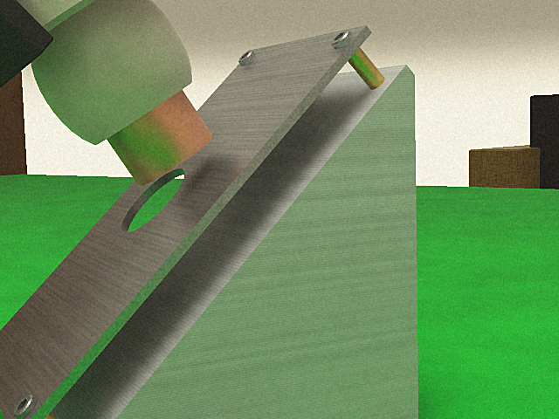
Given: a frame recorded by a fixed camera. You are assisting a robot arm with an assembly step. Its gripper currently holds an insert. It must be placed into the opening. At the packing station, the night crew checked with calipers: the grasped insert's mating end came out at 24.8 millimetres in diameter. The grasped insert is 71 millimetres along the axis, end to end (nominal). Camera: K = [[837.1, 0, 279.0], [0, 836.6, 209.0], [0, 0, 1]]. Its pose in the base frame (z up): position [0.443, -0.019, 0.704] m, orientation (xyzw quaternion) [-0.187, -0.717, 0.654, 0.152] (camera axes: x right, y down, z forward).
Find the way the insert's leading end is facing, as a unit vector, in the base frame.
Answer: [-0.51, 0.14, -0.85]

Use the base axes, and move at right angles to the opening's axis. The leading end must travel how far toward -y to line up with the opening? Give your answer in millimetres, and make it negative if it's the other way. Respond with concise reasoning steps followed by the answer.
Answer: Move toward the bottom of the picture ≈ 12.5 mm, along [0.70, -0.21, -0.68]
Move further from the camera ≈ 10.8 mm, along [-0.15, -0.98, 0.15]
y: 12.5 × -0.21 + 10.8 × -0.98 = -13.2 mm
Answer: 13.2

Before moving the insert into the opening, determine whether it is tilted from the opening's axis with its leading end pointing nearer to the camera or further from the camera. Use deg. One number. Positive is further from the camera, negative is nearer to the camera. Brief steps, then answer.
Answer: If it were straight, the insert would be seen about 74° from end-on
It's seen about 85° from end-on
Its tail end leans 85 - 74 = 11° further from the camera, so its leading end points nearer to the camera
Answer: -11

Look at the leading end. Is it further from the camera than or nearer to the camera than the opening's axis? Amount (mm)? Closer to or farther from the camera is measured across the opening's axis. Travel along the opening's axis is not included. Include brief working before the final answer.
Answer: Leading end at (176, 161), opening at (152, 200)
Gap along the axis ≈ 6.1 mm
Pushed straight in, it lands at (191, 176)
Its miss has a component of 11.1 px nearer to the camera
Scale that way ≈ 1.03 px/mm
Offset = 11.1 / 1.03 = 10.8 mm
Answer: 10.8 mm nearer

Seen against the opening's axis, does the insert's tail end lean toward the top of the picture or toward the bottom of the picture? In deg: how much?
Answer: 11° up
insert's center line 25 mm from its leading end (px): (125, 85)
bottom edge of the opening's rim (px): (122, 230)
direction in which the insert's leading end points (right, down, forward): [0.54, 0.82, 0.20]
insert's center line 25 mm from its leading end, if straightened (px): (112, 97)
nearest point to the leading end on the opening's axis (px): (138, 185)
